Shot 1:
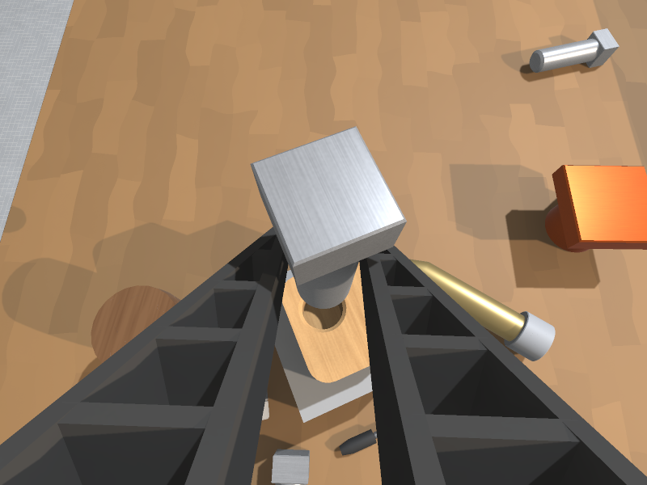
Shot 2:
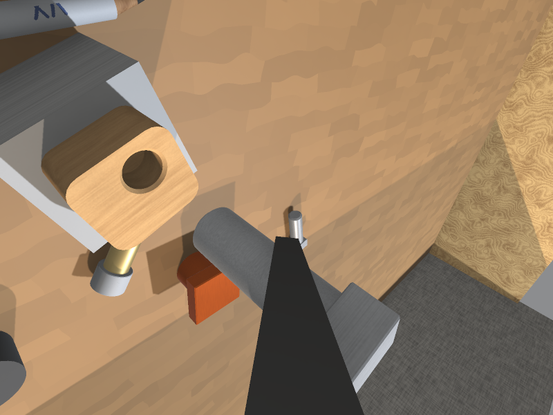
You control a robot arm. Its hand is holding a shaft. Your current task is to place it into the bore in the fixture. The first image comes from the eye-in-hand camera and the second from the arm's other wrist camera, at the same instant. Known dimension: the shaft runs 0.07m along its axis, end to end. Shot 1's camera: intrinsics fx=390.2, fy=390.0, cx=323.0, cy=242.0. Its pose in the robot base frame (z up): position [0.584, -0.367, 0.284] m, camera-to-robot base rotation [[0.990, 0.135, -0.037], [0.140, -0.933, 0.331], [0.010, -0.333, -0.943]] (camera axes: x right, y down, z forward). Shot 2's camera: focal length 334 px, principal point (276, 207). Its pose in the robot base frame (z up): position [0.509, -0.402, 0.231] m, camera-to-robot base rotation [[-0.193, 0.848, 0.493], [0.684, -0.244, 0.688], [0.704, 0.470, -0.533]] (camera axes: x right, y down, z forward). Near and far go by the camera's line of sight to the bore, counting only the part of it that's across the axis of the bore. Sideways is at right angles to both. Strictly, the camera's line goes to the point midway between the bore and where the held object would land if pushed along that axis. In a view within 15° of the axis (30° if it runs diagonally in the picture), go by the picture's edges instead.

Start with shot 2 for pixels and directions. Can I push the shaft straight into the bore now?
Yes. It's lined up and straight, so slide it straight in.
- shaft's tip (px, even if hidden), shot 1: (323, 282)
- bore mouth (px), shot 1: (322, 308)
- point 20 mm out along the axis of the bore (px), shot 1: (322, 299)
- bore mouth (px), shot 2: (144, 171)
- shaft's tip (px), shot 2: (211, 227)
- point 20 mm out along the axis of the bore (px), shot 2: (168, 191)
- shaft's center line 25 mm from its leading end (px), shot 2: (256, 264)
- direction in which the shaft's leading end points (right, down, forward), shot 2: [-0.70, -0.47, 0.53]
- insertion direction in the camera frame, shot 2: [-0.70, -0.47, 0.53]
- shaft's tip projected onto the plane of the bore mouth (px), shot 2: (145, 171)
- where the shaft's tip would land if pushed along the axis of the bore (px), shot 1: (322, 307)
